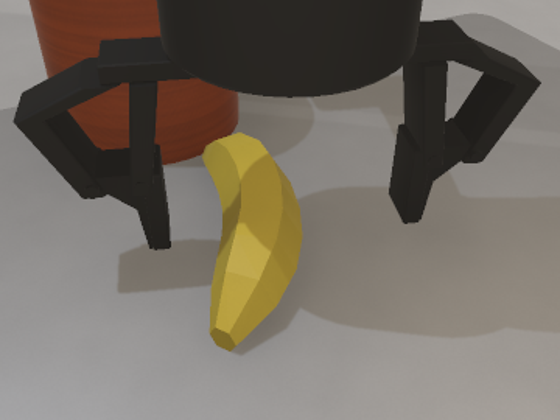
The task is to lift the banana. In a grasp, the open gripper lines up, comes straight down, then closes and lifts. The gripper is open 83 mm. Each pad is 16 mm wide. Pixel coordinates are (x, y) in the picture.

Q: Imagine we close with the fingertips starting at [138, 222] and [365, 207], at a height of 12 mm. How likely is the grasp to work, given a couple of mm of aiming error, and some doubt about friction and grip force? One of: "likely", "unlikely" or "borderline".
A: borderline
